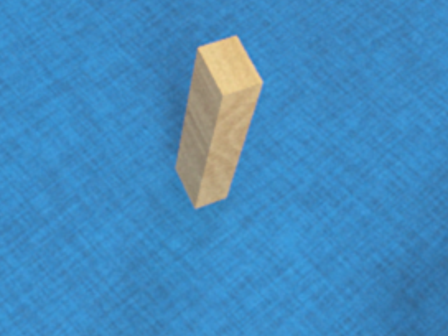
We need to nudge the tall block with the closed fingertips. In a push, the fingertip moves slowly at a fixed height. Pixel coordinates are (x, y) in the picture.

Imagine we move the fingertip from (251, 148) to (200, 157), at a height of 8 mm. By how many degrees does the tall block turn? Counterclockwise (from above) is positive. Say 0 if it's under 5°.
37
